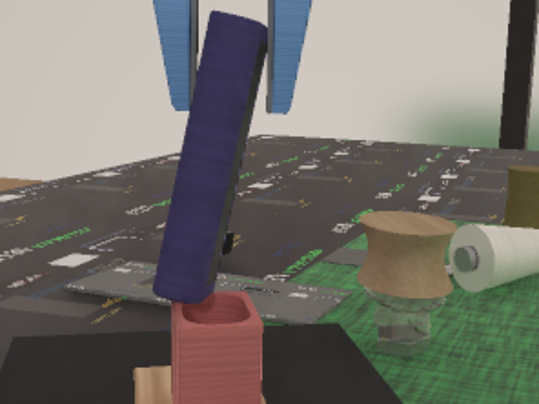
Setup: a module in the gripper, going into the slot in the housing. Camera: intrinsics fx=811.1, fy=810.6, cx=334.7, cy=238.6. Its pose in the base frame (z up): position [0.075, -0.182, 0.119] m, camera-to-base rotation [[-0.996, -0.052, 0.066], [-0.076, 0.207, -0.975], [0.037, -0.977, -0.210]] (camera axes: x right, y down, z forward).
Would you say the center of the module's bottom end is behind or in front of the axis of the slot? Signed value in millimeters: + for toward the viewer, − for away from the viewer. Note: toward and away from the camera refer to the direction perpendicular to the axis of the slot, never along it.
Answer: -10.0

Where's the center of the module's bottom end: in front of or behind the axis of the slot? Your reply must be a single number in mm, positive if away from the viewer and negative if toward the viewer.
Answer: 10.0

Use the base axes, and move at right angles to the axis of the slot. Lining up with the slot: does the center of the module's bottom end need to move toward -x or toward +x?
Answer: -x

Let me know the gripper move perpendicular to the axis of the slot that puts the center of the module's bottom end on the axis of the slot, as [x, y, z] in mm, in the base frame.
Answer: [-12.0, 7.4, 0.0]

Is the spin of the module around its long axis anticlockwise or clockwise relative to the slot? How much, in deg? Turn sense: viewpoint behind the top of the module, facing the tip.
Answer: clockwise, 20°

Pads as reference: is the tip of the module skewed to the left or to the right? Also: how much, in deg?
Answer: left, 12°

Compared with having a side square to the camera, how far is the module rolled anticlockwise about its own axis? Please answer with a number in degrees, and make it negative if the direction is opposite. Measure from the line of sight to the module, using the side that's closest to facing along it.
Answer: -13

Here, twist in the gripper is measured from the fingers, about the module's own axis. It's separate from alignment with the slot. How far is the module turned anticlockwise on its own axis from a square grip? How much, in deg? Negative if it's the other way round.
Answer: -8

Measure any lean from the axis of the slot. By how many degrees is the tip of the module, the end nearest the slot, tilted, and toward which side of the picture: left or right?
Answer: 12° to the left

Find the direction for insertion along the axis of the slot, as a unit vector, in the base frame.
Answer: [0.00, 0.00, -1.00]
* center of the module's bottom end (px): (183, 292)
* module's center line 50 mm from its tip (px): (215, 145)
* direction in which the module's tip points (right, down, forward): [-0.23, 0.96, 0.15]
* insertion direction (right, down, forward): [-0.04, 0.98, 0.21]
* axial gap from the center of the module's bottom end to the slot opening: 2.6 mm
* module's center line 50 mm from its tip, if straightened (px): (183, 141)
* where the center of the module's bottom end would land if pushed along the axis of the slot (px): (183, 299)
